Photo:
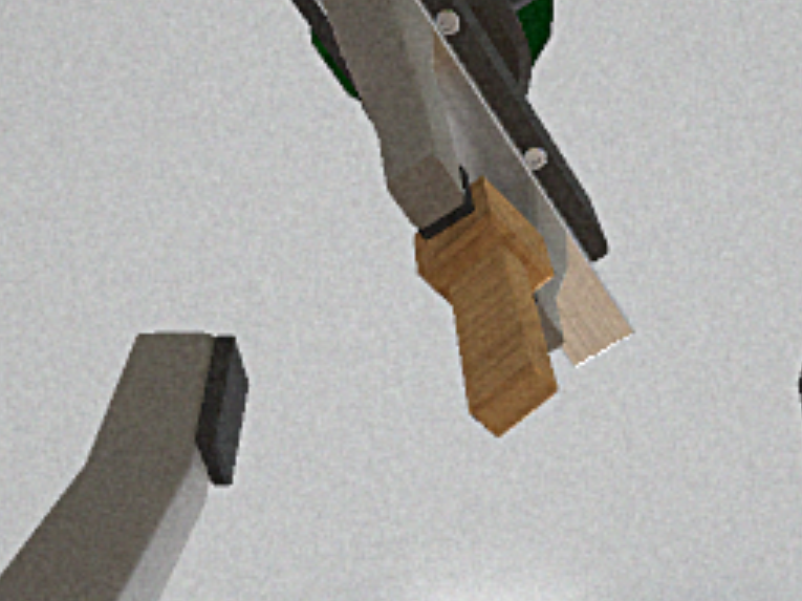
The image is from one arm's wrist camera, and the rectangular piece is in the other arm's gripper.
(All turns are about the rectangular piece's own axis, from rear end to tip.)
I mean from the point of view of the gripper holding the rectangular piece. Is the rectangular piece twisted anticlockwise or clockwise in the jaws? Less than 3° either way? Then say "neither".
clockwise
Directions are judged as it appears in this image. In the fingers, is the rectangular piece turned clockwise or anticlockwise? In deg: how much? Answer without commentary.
9.8° anticlockwise
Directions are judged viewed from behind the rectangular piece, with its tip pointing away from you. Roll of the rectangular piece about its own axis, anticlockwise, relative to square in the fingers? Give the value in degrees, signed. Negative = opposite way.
-9.8
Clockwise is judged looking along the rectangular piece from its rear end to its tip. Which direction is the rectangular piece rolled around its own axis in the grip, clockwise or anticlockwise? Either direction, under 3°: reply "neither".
clockwise
